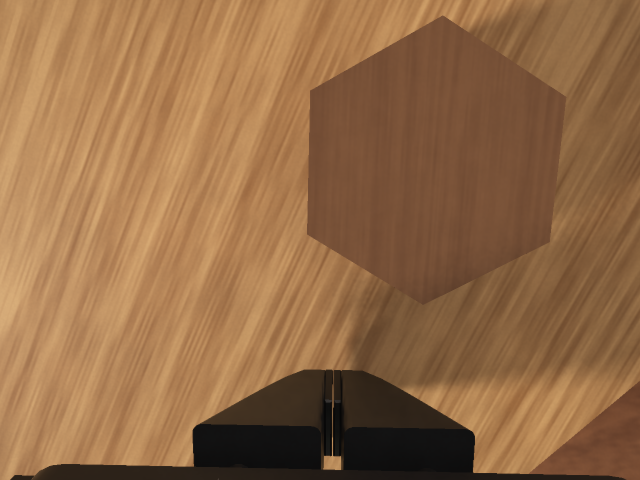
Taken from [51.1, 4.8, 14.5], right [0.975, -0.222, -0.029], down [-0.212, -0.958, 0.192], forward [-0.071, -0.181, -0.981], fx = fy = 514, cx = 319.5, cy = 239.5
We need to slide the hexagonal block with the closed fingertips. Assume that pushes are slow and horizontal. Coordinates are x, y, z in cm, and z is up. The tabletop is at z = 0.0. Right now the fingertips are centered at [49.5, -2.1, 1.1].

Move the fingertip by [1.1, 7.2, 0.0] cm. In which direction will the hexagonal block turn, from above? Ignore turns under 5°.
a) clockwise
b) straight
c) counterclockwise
a

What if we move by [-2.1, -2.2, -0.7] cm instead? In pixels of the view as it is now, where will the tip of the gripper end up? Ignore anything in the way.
[281, 460]
